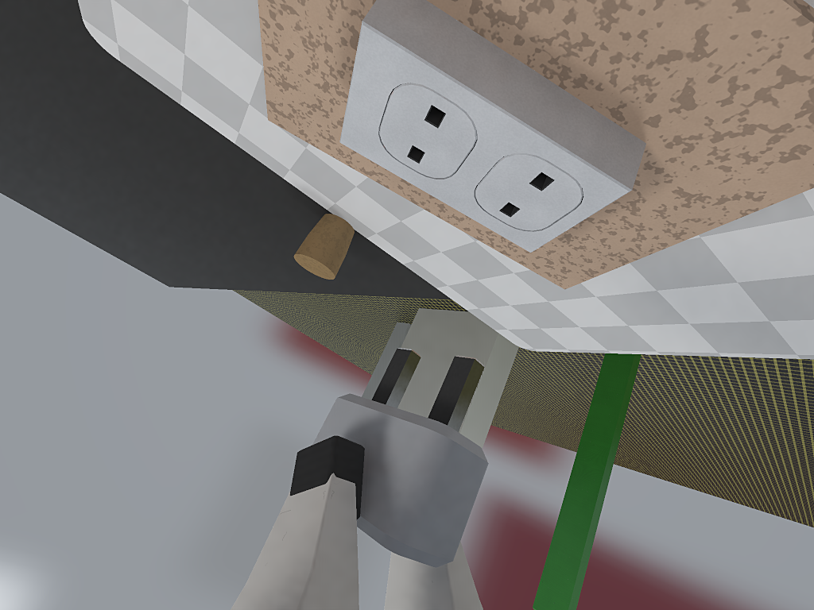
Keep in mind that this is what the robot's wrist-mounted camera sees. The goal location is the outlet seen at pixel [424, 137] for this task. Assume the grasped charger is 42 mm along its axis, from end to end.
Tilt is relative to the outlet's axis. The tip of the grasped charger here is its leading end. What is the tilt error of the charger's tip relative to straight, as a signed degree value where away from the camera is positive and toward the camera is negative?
+2°
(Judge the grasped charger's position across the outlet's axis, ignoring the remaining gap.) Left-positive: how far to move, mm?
31.6 mm
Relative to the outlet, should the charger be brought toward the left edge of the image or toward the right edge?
It should be brought toward the left edge.
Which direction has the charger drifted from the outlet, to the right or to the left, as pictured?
It has drifted to the right.
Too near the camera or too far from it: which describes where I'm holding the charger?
Too near the camera.
